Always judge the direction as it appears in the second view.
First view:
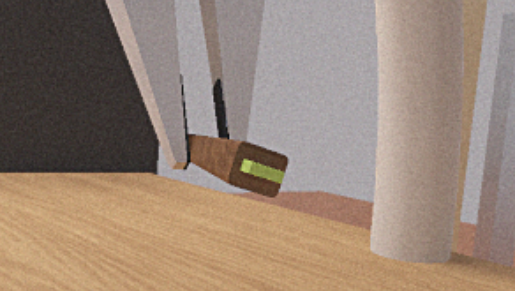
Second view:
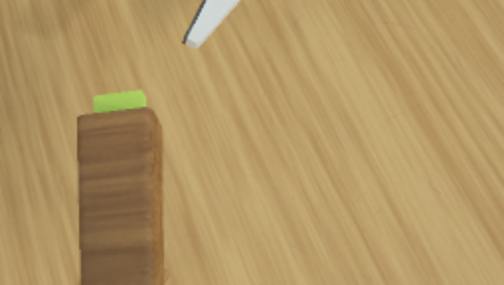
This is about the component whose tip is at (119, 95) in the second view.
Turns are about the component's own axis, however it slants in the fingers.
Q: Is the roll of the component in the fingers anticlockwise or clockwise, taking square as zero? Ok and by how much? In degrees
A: 14° anticlockwise

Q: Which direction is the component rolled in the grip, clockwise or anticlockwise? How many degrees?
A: 14° anticlockwise

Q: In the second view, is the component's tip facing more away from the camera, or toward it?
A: away
